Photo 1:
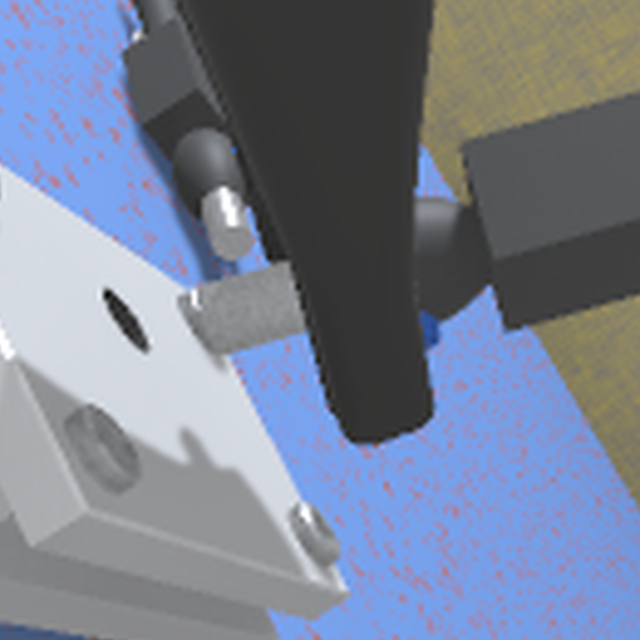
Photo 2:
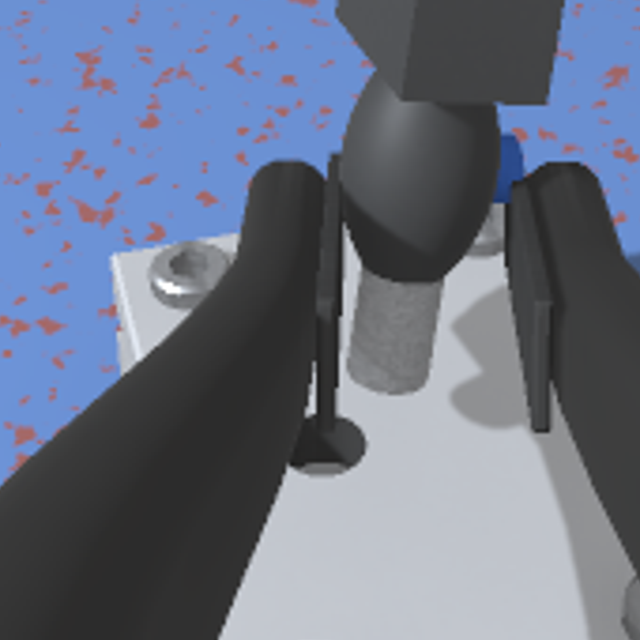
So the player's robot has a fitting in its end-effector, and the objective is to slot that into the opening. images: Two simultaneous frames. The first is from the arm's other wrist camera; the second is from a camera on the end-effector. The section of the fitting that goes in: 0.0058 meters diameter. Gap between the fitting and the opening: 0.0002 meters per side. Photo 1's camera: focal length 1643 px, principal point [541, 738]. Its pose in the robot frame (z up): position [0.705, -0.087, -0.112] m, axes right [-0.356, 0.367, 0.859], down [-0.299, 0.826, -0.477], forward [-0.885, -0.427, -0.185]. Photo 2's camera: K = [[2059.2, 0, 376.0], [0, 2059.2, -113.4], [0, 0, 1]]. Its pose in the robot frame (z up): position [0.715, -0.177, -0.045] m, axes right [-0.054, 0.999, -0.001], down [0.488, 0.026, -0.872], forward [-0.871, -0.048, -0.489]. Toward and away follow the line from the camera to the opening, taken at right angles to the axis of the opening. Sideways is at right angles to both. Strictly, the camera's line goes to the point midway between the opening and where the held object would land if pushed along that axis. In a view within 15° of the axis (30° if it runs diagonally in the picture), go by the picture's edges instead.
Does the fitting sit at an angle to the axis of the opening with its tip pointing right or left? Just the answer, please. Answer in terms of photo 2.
Left
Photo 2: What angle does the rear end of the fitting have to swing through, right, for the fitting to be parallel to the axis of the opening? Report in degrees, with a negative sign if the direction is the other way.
-8
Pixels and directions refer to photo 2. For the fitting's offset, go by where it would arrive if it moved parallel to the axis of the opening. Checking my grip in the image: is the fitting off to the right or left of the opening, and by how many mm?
Right, 5 mm
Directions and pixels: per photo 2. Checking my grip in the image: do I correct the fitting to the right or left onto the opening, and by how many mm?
Left, 5 mm
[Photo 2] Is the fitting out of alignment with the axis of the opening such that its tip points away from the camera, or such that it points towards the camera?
Towards
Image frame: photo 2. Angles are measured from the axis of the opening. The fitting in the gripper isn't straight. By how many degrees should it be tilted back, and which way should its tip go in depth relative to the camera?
15°, tip away from the camera
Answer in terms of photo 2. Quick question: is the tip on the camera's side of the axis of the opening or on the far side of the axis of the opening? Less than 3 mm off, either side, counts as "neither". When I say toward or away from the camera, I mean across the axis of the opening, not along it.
neither
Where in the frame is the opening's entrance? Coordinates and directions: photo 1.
[126, 320]
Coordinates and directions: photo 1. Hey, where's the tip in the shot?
[207, 322]
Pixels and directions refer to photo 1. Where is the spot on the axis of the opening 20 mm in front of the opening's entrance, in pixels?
[326, 191]
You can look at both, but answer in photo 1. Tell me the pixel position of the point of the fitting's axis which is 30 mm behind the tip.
[560, 221]
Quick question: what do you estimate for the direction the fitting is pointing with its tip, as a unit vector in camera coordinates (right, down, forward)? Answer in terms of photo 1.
[-0.96, 0.27, 0.00]
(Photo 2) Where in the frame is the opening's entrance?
[323, 444]
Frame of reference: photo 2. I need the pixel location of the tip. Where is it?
[386, 374]
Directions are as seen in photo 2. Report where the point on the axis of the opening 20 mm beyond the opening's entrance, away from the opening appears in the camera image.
[319, 221]
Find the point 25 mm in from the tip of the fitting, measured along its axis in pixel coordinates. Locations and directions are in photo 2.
[439, 37]
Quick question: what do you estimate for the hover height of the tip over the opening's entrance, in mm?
6 mm
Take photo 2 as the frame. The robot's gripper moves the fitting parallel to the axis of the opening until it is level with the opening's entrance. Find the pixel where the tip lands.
[386, 442]
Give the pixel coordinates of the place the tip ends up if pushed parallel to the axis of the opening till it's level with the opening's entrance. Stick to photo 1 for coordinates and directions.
[143, 362]
